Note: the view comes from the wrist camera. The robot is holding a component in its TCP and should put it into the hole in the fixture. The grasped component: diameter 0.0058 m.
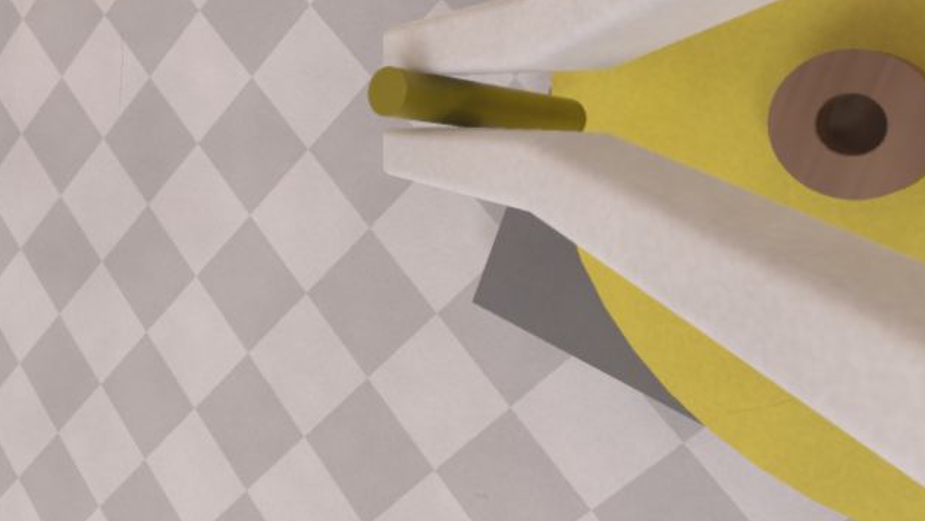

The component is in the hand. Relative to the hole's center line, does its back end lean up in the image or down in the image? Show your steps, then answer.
Leading end at (567, 119)
30 mm back along its center line: (421, 96)
If it were straight, that would be at (465, 123)
The difference has a component of 26.1 px up in the image
At about 8.68 px/mm, that's 26.1 / 8.68 = 3.0 mm
Its back end leans asin(3.0 / 30) = 6° that way, so its leading end points down in the image
Answer: Up
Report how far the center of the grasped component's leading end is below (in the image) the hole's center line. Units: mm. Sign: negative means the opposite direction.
-0.3
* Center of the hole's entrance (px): (850, 124)
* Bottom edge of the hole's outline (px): (850, 155)
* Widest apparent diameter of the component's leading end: 43 px
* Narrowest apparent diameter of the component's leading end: 38 px
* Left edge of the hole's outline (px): (815, 124)
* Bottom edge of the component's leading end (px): (565, 141)
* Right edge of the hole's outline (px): (887, 124)
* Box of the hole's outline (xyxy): [815, 93, 887, 155]
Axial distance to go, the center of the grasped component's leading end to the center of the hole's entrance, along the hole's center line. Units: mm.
Hard to tell from nearly end-on: roughly 0 to 12 mm. A side view would help.
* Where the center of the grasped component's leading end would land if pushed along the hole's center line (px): (587, 119)
